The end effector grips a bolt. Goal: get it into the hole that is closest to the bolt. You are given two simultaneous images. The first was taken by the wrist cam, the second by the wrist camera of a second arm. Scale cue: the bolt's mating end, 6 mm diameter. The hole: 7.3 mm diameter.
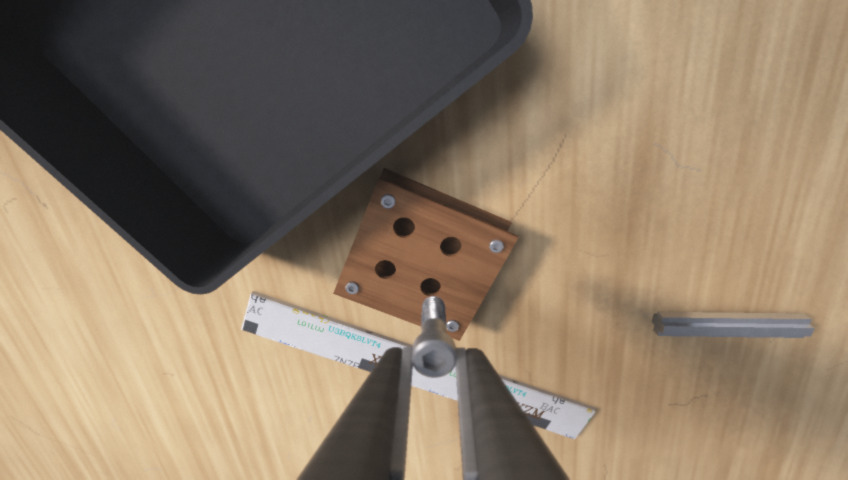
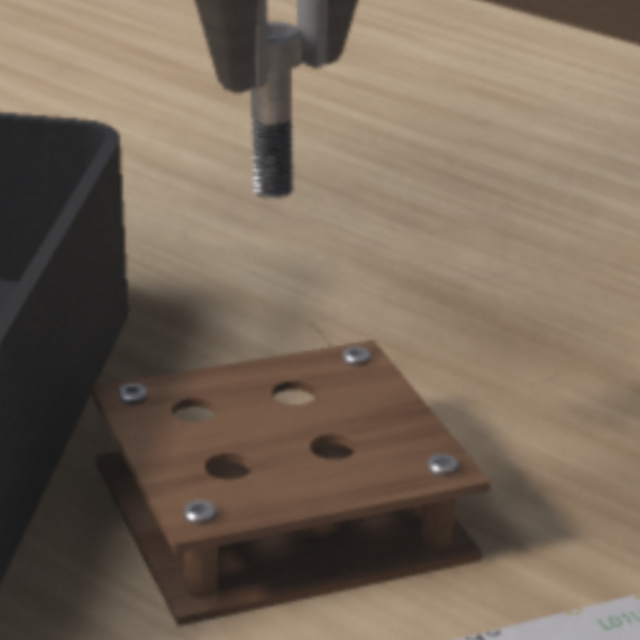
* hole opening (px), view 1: [450, 246]
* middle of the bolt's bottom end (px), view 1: [433, 305]
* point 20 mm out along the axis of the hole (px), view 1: [453, 274]
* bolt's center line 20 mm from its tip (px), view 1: [434, 351]
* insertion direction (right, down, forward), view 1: [0.02, -0.39, 0.92]
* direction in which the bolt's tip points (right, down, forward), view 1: [0.02, -0.34, 0.94]
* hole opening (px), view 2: [294, 392]
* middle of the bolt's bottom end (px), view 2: [273, 191]
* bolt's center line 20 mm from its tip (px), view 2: [270, 53]
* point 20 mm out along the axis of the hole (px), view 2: [297, 280]
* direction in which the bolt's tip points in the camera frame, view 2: [0.00, 0.81, 0.59]
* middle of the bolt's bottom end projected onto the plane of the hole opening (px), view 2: [270, 405]
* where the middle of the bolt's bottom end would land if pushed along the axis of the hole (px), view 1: [434, 247]

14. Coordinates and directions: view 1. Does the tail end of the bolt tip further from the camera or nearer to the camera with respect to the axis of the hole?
nearer

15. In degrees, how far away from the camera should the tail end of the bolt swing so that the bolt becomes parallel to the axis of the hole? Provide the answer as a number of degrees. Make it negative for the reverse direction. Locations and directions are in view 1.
3.5

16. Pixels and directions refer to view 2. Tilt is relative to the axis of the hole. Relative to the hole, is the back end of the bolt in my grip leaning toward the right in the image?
No

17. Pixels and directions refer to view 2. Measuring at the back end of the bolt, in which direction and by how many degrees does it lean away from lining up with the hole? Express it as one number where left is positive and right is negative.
+2.1°
